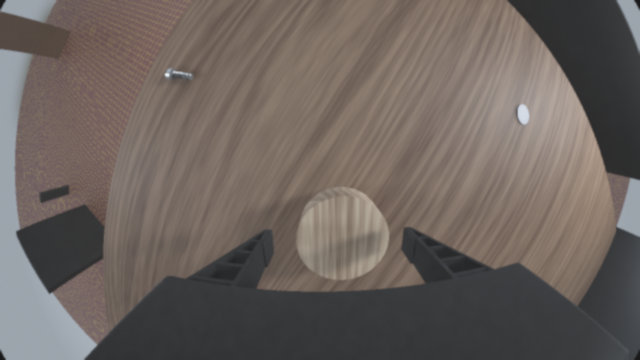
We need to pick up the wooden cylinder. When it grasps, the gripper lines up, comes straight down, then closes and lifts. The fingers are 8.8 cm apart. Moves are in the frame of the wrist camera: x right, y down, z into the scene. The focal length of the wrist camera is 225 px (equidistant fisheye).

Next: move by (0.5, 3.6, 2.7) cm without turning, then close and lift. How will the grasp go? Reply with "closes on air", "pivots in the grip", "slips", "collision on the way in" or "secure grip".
slips

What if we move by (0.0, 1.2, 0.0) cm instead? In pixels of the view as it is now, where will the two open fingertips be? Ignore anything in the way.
(273, 257) and (400, 254)

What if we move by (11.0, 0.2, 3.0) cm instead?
(412, 230) and (489, 222)
